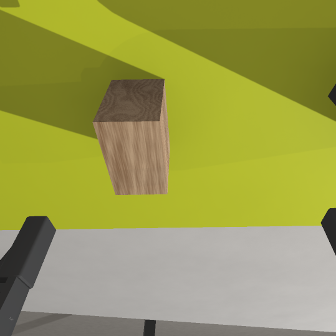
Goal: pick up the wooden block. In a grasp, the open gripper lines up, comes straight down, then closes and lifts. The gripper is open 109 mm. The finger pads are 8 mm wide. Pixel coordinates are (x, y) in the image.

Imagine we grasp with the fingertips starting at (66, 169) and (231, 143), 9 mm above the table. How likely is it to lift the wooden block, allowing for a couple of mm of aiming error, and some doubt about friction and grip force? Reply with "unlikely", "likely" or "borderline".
borderline
